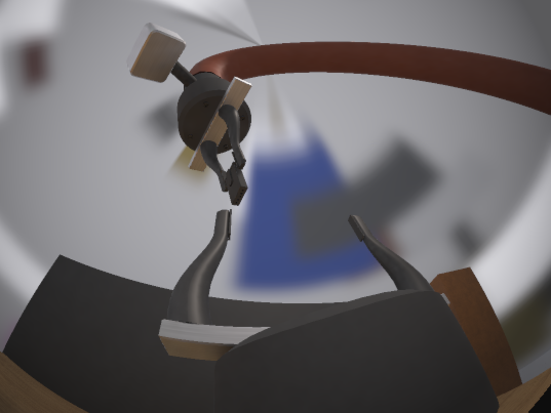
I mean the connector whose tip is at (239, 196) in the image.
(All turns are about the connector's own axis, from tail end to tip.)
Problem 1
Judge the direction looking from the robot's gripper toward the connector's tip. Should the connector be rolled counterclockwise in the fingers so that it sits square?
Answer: Yes
